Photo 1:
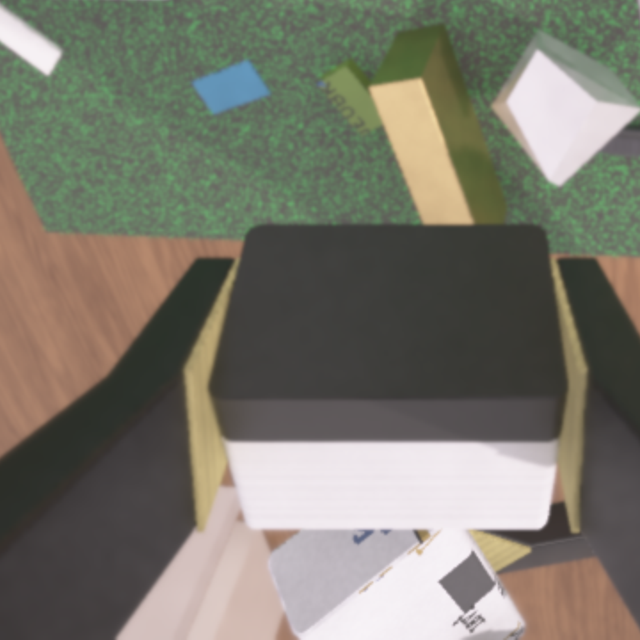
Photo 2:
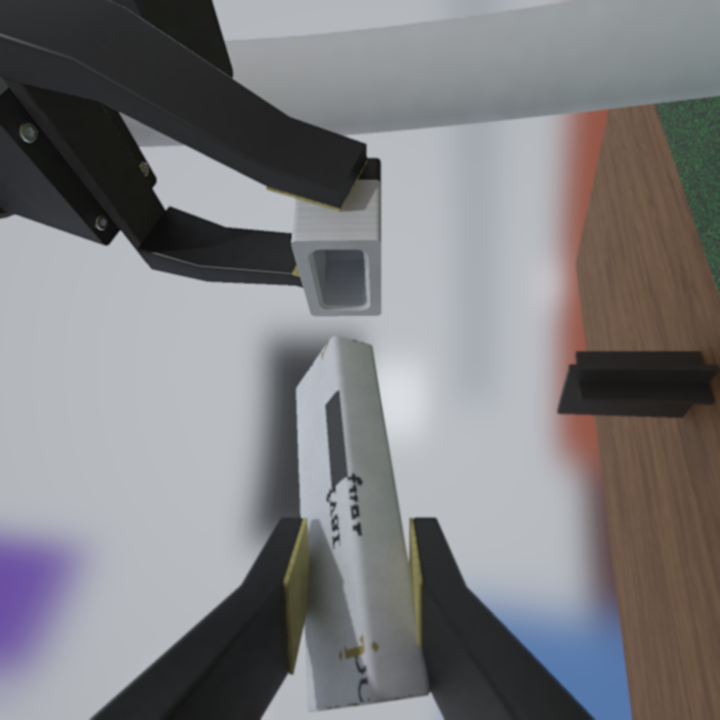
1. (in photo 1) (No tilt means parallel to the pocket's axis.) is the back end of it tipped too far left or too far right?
right
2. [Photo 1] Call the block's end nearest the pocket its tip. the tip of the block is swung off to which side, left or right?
left
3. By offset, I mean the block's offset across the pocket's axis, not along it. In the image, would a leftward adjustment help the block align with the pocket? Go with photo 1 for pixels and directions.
No
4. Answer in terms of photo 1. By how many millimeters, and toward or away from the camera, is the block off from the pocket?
1.2 mm toward the camera.
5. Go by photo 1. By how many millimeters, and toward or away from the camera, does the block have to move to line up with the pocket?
1.2 mm away from the camera.
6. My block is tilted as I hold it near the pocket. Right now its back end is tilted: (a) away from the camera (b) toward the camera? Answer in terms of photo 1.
a
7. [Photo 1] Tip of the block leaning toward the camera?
Yes
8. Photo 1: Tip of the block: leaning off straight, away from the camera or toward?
Toward
